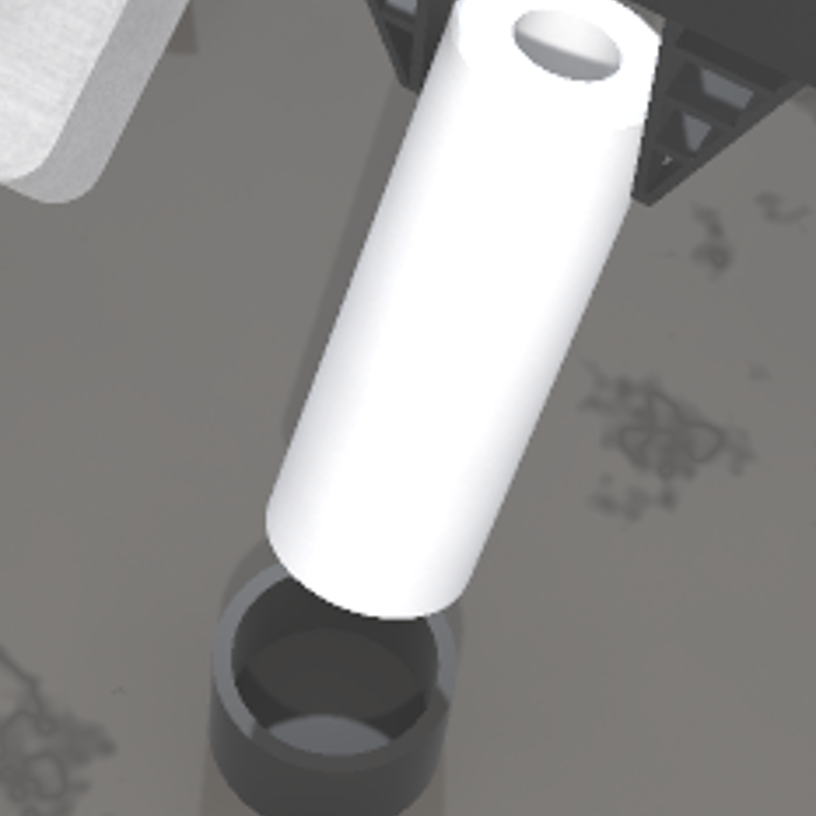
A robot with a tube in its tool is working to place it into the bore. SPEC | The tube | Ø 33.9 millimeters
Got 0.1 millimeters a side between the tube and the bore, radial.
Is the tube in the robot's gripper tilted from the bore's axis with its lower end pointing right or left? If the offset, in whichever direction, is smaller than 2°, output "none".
Left

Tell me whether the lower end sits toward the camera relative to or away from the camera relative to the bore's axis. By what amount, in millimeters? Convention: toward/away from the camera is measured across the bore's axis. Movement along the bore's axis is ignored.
6.6 mm away

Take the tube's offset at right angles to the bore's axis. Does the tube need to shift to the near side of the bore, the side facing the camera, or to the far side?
near

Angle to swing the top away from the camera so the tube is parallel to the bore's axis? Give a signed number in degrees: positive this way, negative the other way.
-19

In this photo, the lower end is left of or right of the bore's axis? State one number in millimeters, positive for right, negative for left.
2.9

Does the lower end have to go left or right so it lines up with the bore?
Left

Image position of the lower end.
(369, 539)

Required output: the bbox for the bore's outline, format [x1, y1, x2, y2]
[231, 568, 438, 754]

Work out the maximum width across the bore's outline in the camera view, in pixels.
208

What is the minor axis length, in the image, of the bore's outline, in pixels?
185

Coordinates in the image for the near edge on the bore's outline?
(322, 754)

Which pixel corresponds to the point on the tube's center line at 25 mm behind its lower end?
(414, 426)

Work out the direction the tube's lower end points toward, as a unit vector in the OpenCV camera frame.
[-0.26, 0.74, 0.62]

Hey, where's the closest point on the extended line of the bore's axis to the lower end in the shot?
(346, 573)

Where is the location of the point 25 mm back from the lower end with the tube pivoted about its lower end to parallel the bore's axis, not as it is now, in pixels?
(380, 461)

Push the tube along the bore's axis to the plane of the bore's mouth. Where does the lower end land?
(357, 627)
